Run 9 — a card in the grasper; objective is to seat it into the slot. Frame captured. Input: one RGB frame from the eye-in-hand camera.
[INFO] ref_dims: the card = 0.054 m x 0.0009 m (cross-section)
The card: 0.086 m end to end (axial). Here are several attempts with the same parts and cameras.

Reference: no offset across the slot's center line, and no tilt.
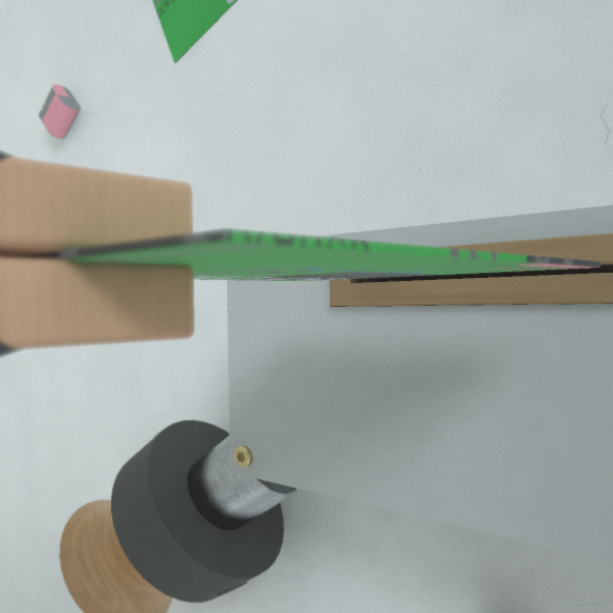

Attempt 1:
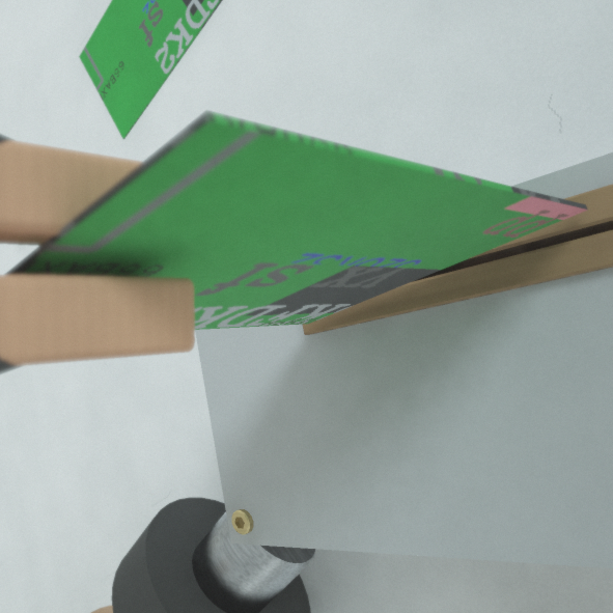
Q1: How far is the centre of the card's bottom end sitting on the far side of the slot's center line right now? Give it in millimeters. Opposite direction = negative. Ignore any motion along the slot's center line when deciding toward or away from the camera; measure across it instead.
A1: 2.4
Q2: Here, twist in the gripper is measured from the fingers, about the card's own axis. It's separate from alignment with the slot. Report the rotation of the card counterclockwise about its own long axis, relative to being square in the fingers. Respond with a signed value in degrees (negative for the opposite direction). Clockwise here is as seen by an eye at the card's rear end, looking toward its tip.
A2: 20
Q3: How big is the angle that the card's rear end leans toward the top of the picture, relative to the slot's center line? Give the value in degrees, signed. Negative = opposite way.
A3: 0

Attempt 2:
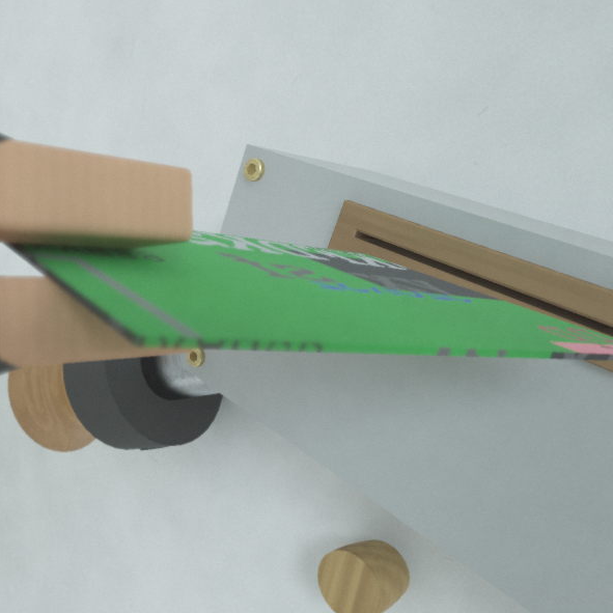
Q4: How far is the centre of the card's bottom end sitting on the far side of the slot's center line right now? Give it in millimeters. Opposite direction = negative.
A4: -7.2
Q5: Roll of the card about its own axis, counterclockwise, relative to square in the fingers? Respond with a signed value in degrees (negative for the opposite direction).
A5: -19
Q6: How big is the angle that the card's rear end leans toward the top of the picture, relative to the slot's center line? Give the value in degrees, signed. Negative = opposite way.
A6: 3

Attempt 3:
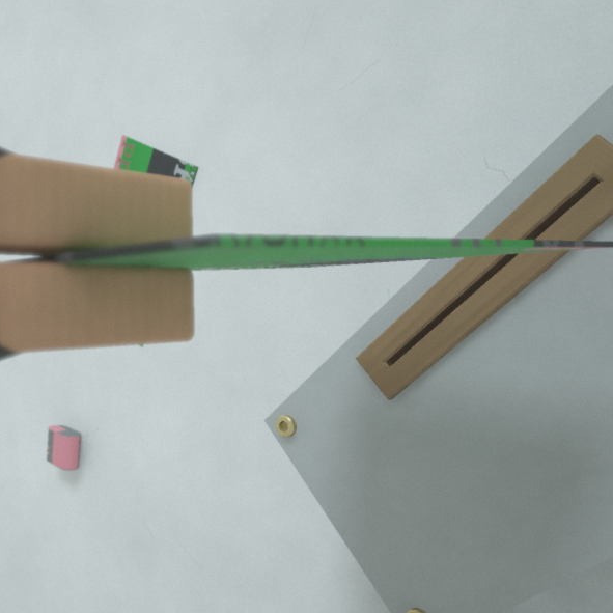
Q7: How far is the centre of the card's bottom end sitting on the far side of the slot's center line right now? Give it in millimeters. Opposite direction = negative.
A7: -1.3
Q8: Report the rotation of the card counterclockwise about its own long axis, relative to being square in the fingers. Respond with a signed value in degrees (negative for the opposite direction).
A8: 0
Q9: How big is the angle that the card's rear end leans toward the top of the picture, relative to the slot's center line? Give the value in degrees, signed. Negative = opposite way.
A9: -2

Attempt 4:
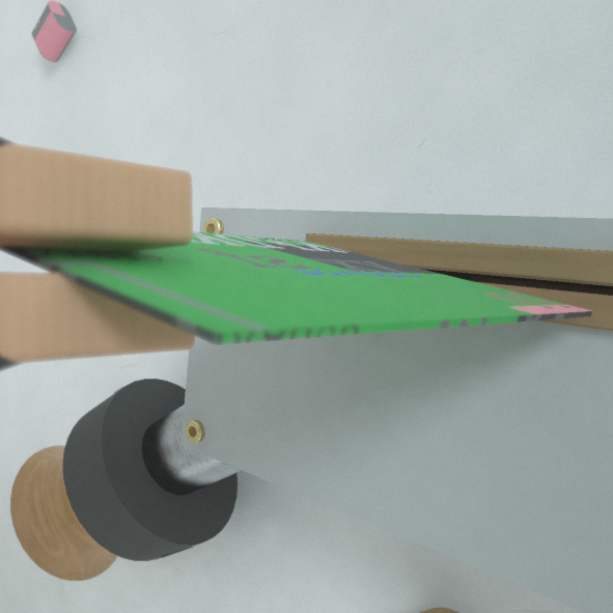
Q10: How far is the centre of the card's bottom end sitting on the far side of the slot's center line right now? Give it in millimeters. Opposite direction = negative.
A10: 3.5
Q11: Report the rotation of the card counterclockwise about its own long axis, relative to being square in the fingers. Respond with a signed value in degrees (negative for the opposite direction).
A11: -16
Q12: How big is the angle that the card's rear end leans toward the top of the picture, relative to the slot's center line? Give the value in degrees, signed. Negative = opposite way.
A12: 0

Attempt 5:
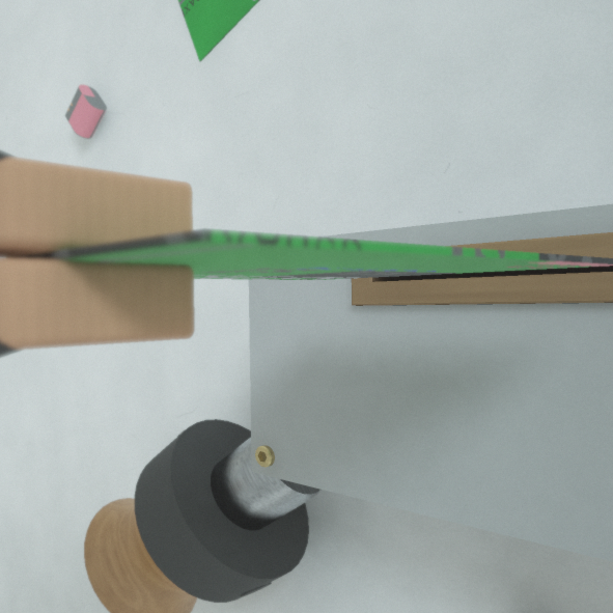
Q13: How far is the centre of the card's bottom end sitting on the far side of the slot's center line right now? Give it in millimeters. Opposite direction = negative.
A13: 0.0
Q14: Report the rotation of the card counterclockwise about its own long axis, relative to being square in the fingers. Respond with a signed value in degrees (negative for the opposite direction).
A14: 0
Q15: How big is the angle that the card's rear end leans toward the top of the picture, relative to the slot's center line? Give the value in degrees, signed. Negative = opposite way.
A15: 0
